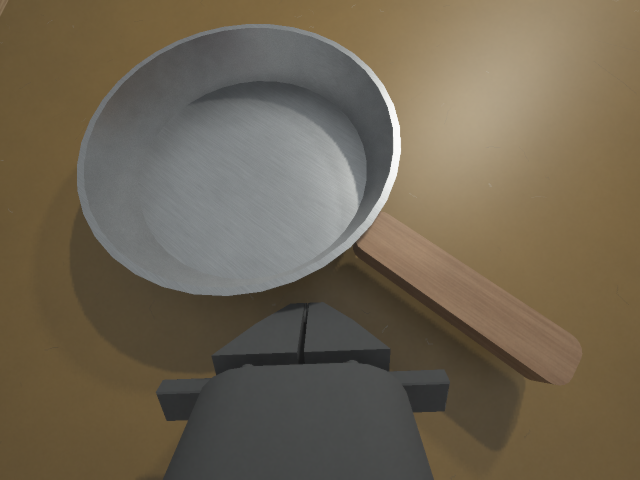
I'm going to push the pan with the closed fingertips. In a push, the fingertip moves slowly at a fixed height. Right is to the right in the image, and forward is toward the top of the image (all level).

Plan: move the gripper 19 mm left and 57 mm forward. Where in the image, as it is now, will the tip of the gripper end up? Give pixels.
(275, 210)

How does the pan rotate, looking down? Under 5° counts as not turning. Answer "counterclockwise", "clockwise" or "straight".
straight
